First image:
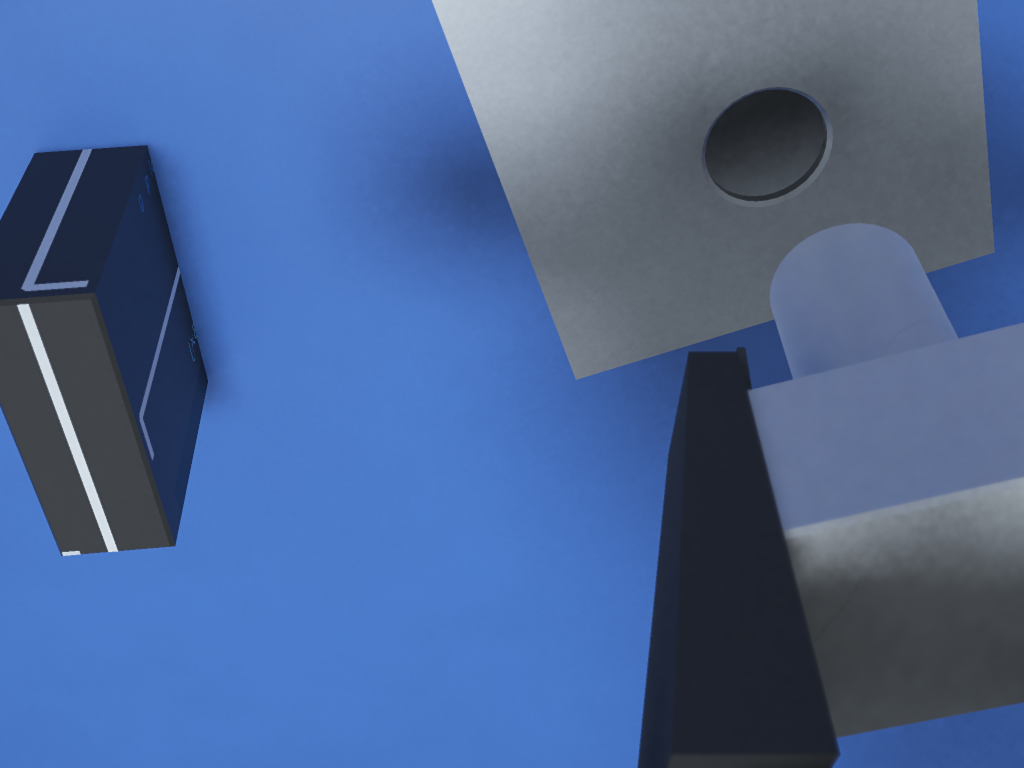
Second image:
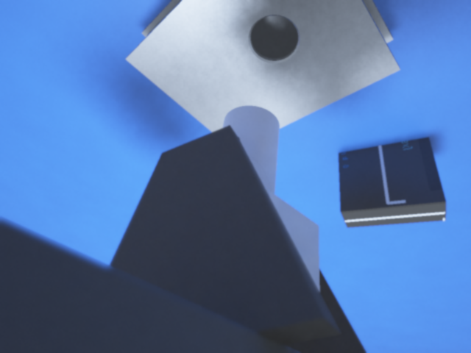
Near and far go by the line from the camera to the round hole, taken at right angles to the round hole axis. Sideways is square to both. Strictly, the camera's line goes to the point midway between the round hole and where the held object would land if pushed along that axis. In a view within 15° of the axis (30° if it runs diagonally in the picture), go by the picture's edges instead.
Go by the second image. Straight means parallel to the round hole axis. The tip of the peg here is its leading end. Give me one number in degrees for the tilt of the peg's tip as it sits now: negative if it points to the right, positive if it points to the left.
+2°
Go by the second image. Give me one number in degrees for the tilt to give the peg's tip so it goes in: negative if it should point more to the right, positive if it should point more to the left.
-2°
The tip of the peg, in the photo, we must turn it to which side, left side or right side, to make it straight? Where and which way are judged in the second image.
right
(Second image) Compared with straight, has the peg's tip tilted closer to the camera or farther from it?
Closer to the camera.
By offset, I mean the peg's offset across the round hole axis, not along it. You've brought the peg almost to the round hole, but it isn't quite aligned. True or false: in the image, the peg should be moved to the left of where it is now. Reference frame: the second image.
False
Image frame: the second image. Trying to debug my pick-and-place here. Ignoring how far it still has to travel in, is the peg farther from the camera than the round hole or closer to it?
Farther
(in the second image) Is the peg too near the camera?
No
